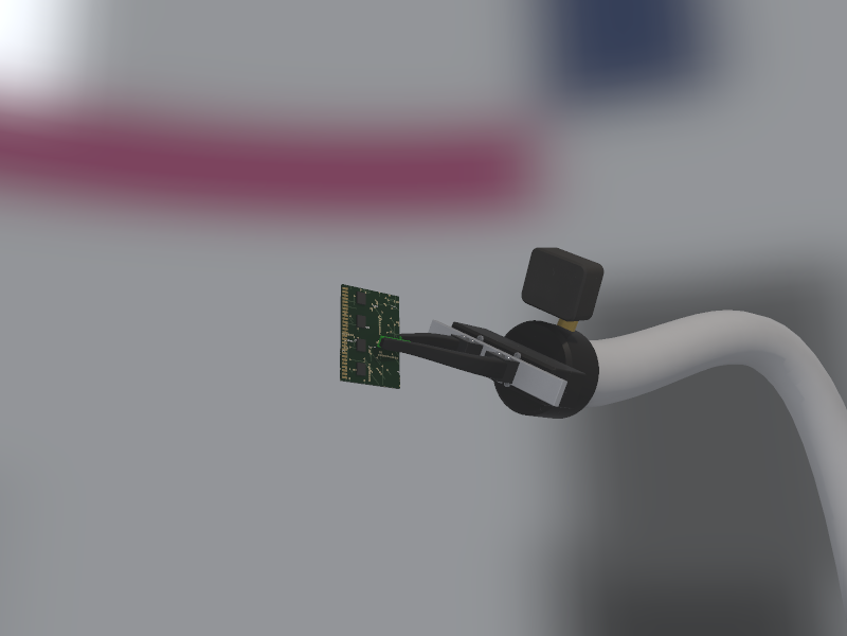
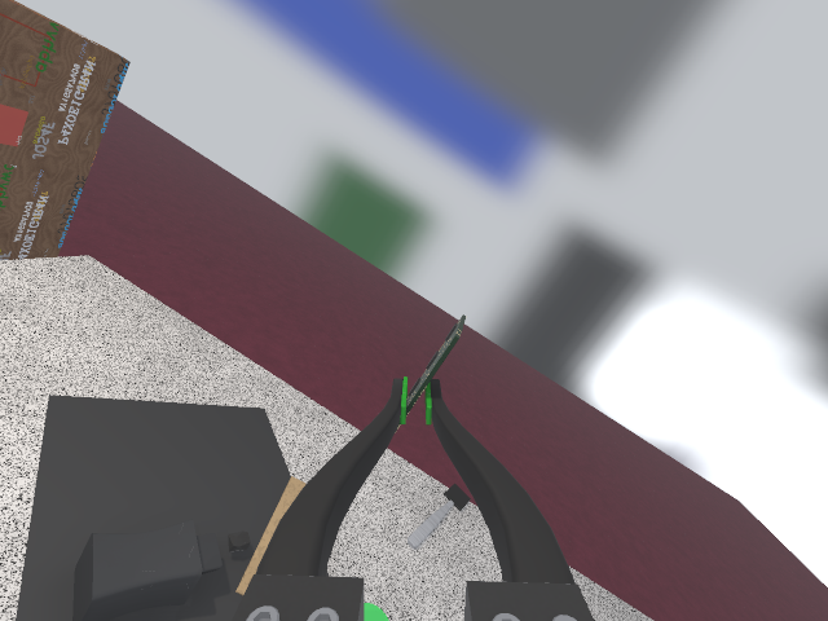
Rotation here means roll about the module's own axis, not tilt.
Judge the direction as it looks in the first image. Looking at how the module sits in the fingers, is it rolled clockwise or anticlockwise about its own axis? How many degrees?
30 degrees anticlockwise

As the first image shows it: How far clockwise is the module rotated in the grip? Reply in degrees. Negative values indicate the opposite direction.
-30

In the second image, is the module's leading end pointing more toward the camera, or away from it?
Away

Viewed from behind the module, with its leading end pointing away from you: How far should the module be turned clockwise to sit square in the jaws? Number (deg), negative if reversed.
-30
